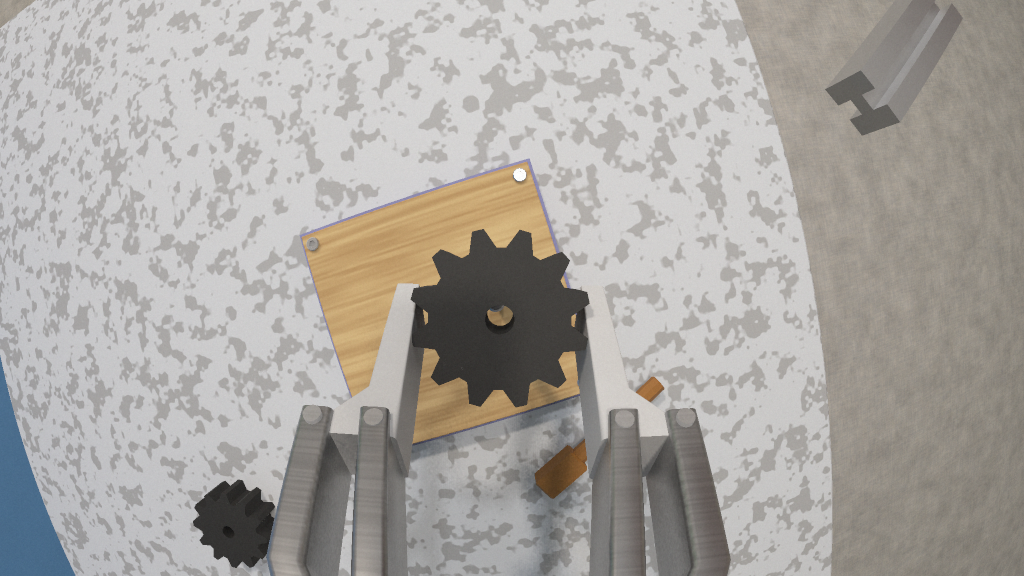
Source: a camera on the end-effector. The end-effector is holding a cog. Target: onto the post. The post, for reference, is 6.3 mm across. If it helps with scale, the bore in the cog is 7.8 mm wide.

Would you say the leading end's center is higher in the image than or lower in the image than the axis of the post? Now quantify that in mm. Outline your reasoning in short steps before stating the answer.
Leading end at (500, 313), post at (495, 302)
Gap along the axis ≈ 13.0 mm
Pushed straight on, it lands at (500, 309)
Its miss has a component of 7.1 px down in the image
Scale that way ≈ 3.03 px/mm
Offset = 7.1 / 3.03 = 2.3 mm
Final answer: lower, 2.3 mm
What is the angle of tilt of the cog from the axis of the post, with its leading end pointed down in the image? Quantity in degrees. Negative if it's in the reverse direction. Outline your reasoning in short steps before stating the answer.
Leading end at (500, 313)
20 mm back along its center line: (499, 319)
If it were straight, that would be at (500, 319)
The difference has a component of 0.2 px up in the image
At about 3.75 px/mm, that's 0.2 / 3.75 = 0.1 mm
Its tail end leans asin(0.1 / 20) = 0° that way
Final answer: 0
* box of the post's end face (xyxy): [488, 295, 502, 309]
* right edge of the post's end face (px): (503, 302)
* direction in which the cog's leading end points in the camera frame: [-0.02, -0.03, 1.00]
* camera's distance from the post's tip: 17.0 cm
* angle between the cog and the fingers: 42°
